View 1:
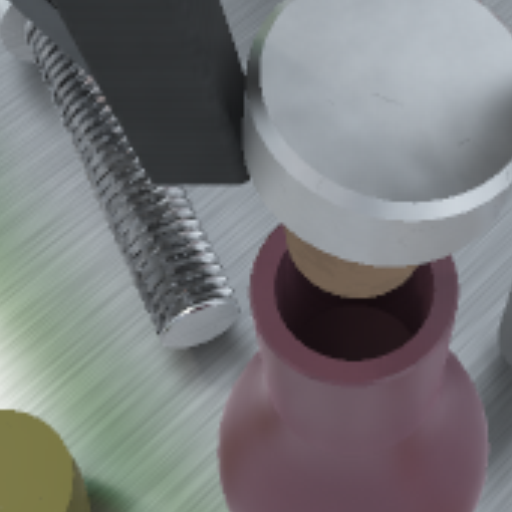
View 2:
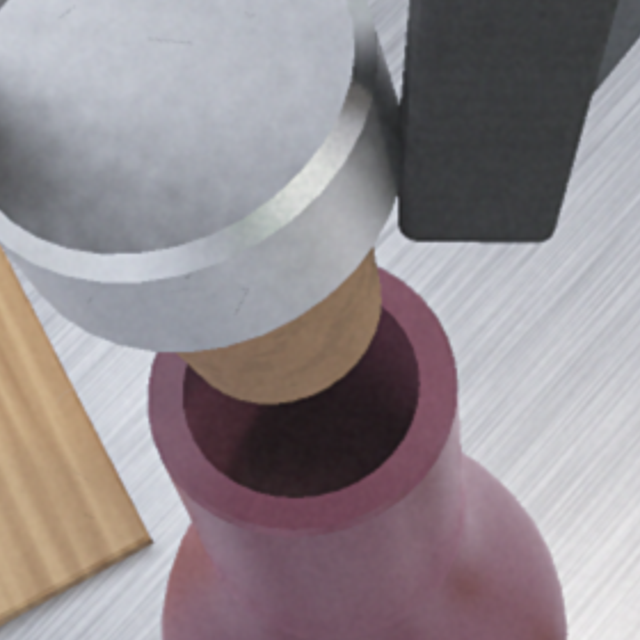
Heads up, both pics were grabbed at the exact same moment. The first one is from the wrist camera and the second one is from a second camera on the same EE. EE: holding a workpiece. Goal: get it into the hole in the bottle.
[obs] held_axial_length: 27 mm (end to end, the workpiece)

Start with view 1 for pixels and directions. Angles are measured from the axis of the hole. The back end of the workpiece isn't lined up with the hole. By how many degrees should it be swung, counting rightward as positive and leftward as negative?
-7°

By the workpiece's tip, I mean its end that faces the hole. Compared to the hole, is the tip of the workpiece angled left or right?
Left.
